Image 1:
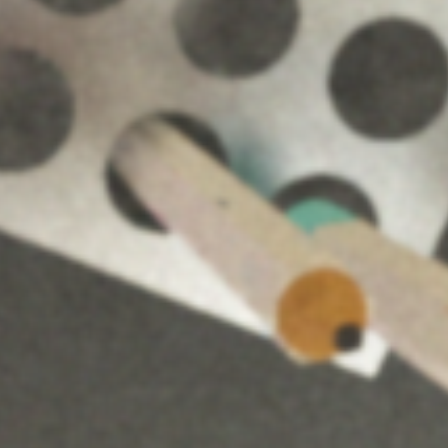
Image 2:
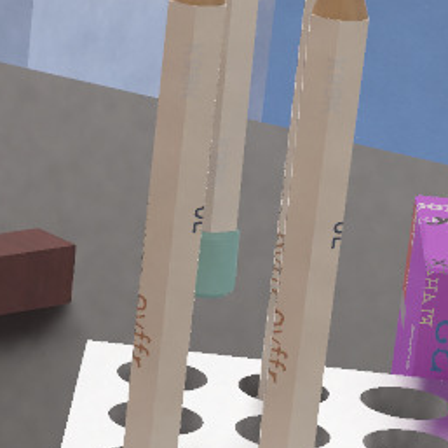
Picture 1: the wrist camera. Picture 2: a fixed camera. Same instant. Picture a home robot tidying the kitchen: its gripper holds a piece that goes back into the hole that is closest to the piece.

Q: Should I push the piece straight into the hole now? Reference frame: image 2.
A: No. Move the piece 5 mm left. Then guide it straight in.
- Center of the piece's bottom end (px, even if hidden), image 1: (311,241)
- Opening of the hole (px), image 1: (318,234)
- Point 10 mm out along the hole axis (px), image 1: (343,253)
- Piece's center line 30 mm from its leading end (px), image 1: (407,300)
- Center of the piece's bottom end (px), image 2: (205,290)
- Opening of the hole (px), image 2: (162,375)
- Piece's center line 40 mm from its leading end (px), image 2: (229,30)
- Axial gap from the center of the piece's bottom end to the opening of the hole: 14 mm
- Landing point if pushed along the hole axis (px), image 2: (195,379)
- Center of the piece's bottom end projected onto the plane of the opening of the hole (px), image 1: (278,215)
